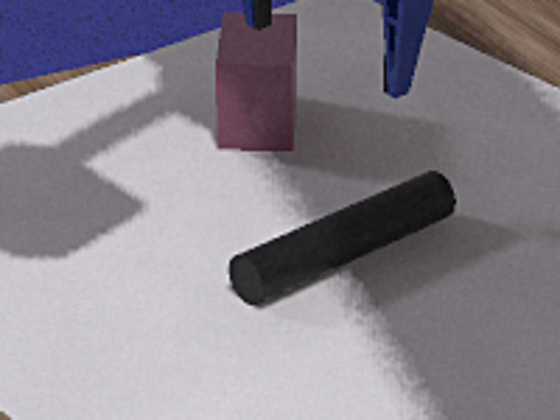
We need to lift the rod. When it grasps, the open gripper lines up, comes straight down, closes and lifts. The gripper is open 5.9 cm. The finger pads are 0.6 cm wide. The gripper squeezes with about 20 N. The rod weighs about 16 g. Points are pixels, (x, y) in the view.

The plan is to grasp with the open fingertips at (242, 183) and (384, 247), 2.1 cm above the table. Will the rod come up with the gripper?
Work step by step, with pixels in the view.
Way in: clear.
Between the pads: nothing. They close 0.5 cm short of it.
Answer: No.
